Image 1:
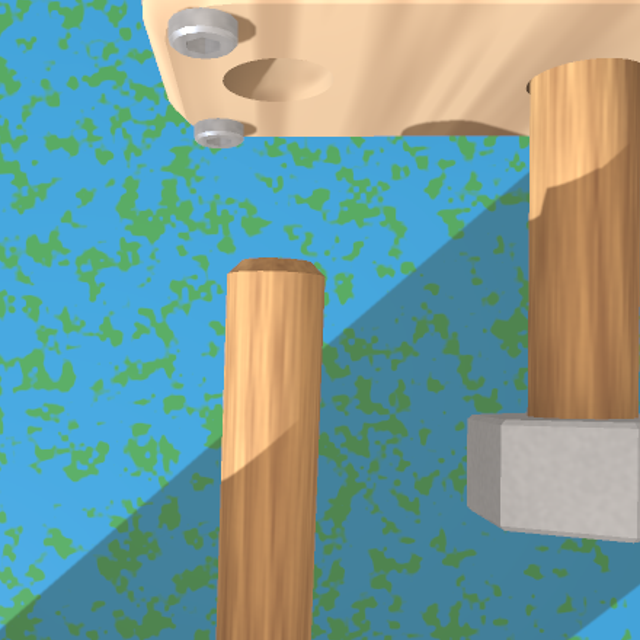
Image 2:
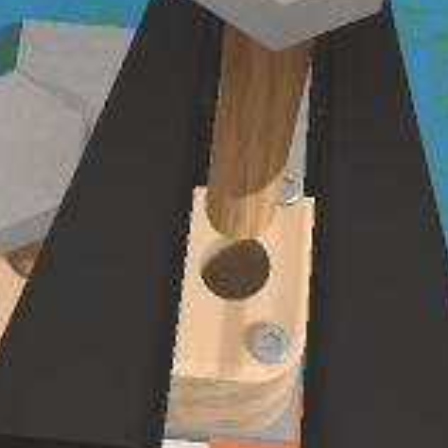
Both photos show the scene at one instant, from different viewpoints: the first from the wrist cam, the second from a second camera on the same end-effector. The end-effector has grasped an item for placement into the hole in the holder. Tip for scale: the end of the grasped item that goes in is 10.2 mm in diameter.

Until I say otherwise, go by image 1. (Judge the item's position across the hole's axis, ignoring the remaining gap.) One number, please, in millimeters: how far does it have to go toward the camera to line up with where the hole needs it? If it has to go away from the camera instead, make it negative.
+3 mm
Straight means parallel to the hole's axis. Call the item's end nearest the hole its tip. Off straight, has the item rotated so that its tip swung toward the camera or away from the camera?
Toward the camera
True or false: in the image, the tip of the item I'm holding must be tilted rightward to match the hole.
False
